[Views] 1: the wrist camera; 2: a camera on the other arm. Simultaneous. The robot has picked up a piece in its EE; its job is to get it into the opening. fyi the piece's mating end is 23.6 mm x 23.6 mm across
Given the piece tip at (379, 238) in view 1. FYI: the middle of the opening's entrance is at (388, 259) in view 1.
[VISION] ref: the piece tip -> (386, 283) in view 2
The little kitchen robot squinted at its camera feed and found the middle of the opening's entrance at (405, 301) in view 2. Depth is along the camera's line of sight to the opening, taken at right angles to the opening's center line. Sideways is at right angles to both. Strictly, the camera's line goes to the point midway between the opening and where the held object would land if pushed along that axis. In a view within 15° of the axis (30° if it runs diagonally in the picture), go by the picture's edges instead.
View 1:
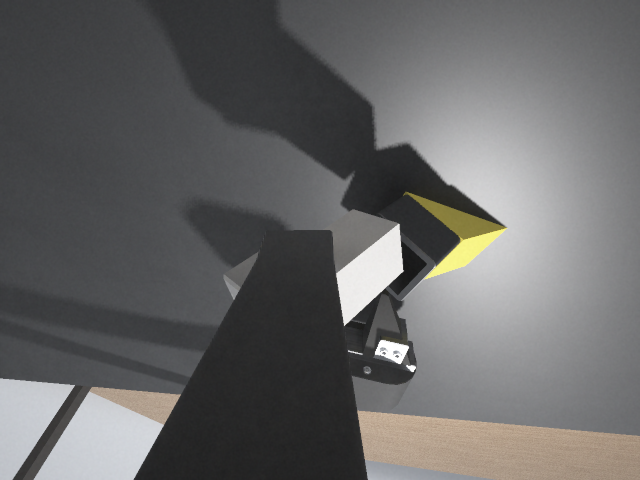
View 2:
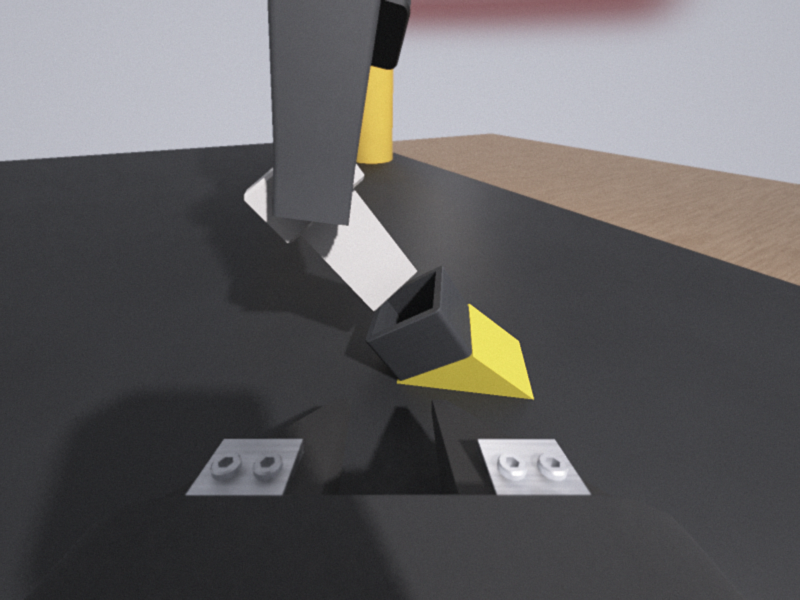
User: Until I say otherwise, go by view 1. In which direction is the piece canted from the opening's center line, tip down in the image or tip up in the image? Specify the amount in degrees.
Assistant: up, 1 deg
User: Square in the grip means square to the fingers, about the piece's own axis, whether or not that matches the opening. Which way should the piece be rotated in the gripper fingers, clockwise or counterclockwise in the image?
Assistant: Clockwise
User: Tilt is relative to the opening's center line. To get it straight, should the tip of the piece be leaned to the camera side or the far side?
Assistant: Lean it 8° to the far side.
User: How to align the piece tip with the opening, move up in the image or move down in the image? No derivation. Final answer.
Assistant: down
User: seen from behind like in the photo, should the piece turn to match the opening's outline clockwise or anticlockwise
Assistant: clockwise
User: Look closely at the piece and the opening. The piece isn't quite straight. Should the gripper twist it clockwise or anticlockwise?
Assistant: clockwise
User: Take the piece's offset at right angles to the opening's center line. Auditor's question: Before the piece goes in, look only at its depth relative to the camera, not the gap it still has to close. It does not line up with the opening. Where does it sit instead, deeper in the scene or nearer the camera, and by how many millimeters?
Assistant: Nearer the camera, 9.6 mm
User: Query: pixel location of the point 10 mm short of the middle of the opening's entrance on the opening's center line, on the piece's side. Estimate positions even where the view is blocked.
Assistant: (375, 270)
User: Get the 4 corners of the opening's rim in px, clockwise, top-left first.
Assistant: (379, 220), (427, 263), (397, 295), (357, 255)
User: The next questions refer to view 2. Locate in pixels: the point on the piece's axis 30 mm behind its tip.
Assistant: (341, 231)
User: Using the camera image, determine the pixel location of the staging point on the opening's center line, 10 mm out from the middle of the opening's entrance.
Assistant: (391, 282)
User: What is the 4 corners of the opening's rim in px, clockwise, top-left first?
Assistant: (384, 296), (436, 270), (433, 308), (371, 334)
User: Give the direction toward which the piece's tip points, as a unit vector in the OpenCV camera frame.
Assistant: [0.57, 0.66, 0.50]
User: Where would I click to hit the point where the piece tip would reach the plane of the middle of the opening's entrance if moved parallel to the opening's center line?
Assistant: (394, 293)
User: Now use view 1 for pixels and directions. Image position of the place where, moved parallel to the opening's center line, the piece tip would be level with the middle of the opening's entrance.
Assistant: (387, 232)
